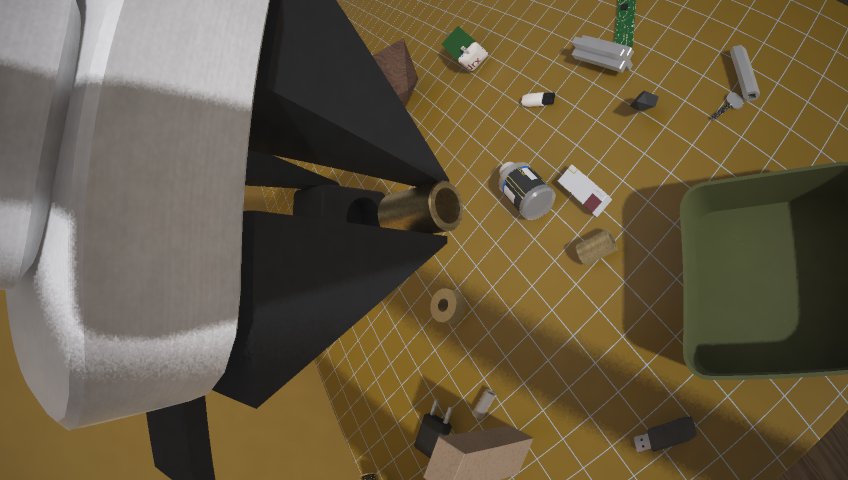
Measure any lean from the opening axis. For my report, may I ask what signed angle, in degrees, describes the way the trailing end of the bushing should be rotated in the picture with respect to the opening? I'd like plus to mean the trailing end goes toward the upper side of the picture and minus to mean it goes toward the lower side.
-6°

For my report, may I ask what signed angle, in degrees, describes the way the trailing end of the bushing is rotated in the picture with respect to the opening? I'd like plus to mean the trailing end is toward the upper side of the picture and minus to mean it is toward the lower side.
+6°

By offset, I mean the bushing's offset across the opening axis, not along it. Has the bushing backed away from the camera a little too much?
No
